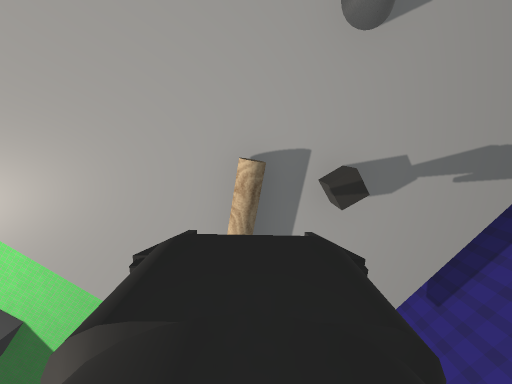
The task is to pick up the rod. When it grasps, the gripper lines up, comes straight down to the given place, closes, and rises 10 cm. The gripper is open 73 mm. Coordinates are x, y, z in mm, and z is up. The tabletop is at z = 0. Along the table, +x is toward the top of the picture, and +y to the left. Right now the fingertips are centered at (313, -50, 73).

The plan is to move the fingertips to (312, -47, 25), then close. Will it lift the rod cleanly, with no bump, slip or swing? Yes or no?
No

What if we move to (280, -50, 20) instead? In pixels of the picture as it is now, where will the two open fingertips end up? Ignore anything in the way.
(214, 242) and (289, 243)

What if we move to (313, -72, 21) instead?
(236, 209) and (314, 211)
